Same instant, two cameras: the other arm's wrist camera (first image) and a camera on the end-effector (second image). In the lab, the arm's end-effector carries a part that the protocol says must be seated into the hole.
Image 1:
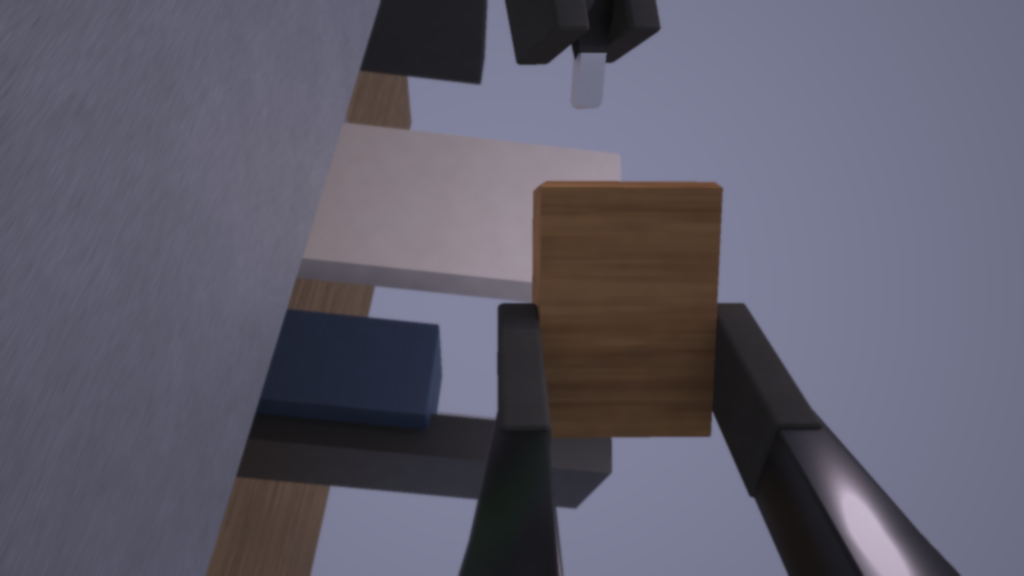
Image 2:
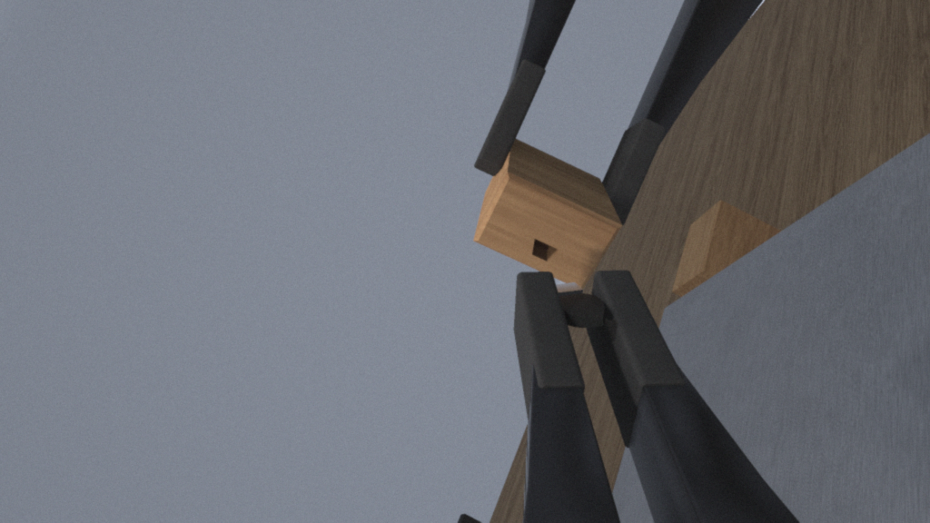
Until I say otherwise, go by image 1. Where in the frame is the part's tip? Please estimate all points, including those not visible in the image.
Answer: [583, 107]
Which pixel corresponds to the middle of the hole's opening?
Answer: [608, 185]
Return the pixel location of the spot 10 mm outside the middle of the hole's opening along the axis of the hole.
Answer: [609, 143]
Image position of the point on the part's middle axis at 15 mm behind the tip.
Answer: [588, 42]
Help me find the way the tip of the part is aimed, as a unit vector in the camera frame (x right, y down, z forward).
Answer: [-0.03, 0.91, 0.41]
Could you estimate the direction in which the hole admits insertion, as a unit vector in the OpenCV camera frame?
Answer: [0.00, 0.99, 0.12]
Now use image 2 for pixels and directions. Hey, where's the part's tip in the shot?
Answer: [561, 290]
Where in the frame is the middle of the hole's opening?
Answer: [543, 251]
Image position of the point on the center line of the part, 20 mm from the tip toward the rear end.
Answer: [575, 305]
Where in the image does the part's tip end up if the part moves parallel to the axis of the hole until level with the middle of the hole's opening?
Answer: [557, 264]
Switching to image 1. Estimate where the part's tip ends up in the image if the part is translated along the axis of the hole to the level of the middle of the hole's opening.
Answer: [582, 185]
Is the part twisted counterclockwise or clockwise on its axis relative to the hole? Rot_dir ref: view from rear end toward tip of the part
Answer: counterclockwise
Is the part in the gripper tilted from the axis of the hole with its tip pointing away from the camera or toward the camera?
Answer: away
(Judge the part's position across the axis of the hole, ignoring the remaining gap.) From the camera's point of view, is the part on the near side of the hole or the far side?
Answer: The far side.
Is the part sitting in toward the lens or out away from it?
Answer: out
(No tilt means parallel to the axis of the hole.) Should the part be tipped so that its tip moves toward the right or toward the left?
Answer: Its tip should move toward the right.
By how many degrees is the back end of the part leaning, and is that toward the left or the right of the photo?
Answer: 4°, toward the right.
